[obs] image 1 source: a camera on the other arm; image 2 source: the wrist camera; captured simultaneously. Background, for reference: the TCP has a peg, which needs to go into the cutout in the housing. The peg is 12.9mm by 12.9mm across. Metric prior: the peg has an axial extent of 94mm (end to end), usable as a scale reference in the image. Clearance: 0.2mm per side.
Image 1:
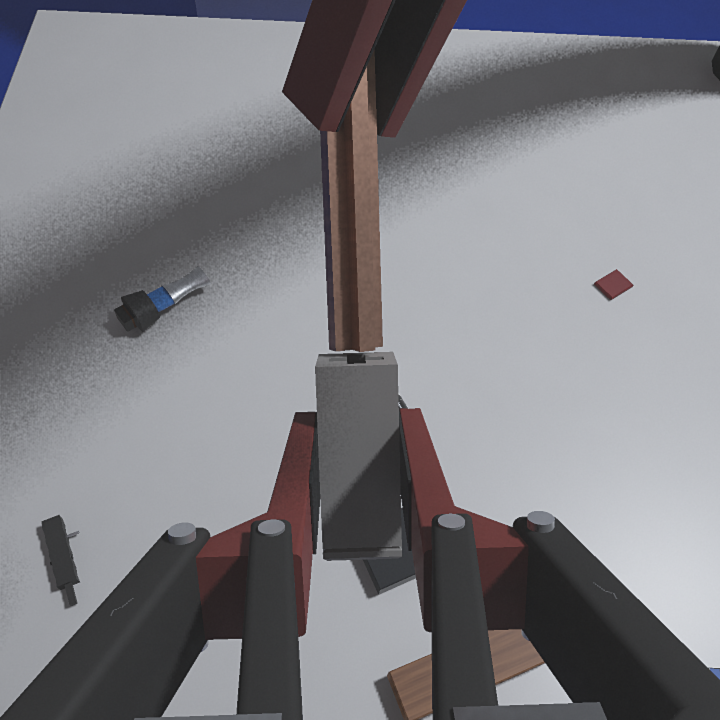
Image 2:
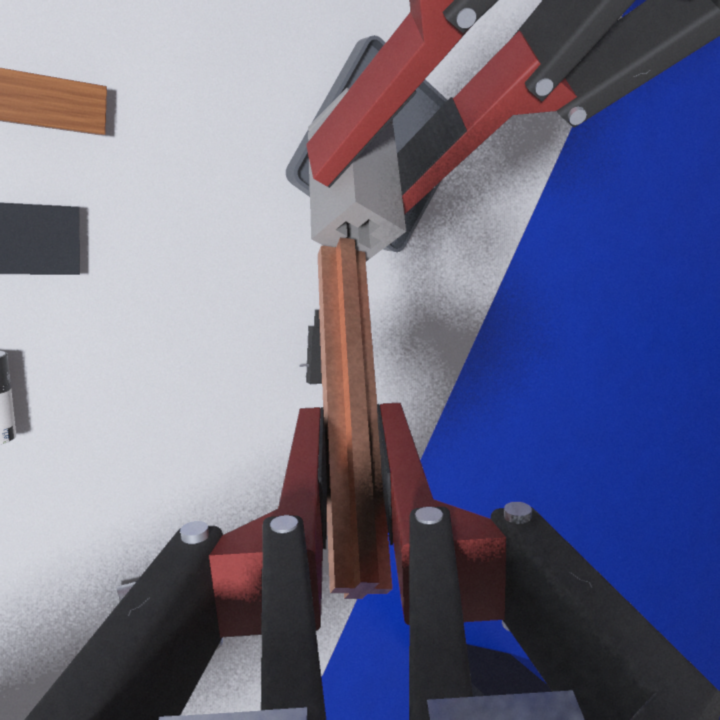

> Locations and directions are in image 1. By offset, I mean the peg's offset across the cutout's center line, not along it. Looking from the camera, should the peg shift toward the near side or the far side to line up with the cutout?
Near side
